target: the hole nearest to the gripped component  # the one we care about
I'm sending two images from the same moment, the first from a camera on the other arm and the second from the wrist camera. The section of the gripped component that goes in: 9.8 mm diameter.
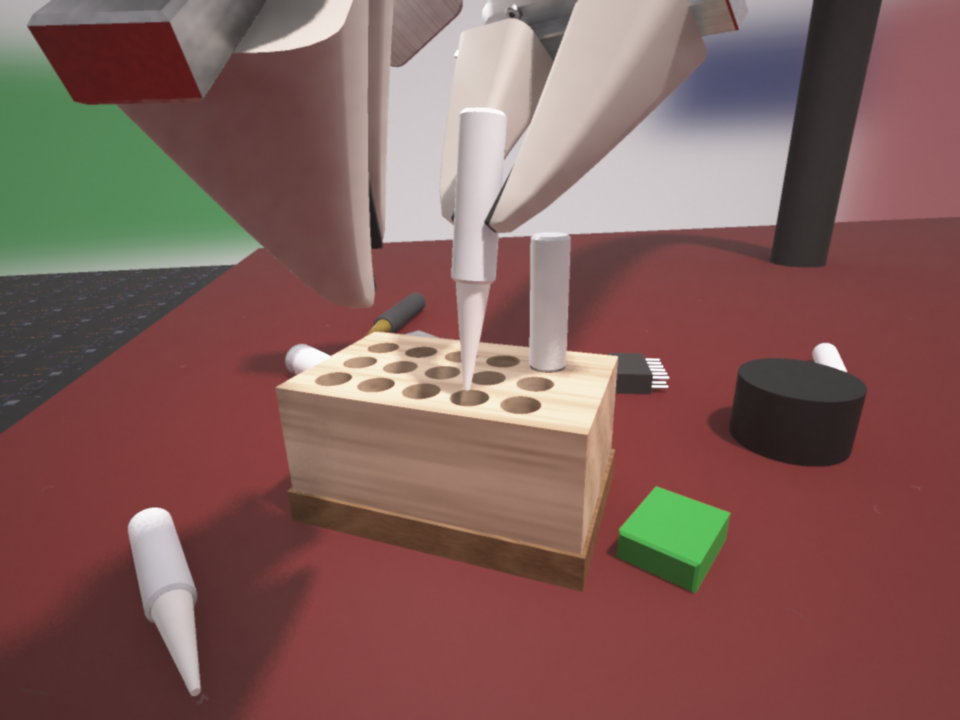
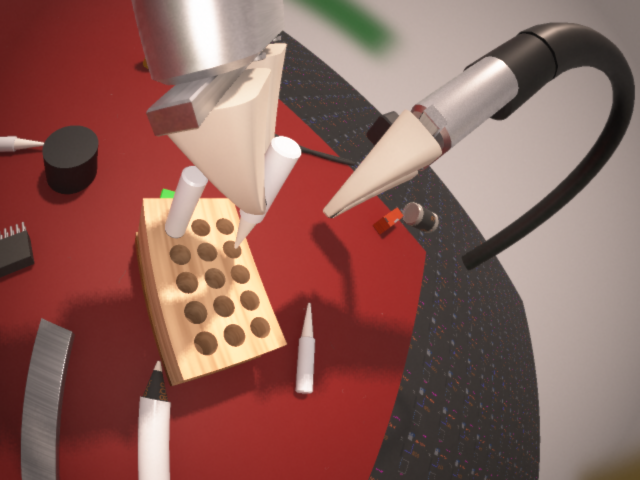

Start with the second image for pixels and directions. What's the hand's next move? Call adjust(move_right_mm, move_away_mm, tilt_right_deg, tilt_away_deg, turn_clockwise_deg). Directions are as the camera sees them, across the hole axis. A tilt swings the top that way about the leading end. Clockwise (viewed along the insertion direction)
adjust(-0.9, -0.5, 7, 4, 0)
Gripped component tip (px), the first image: (466, 389)
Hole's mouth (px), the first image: (469, 397)
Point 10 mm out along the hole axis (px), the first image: (468, 366)
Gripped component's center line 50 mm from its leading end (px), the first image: (477, 212)
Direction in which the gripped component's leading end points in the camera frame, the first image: [-0.07, 0.97, 0.25]
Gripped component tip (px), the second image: (235, 247)
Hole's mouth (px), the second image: (232, 249)
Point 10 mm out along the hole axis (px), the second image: (238, 240)
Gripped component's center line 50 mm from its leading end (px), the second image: (264, 189)
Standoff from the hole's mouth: 3 mm
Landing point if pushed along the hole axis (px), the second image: (233, 249)
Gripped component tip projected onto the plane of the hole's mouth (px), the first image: (467, 398)
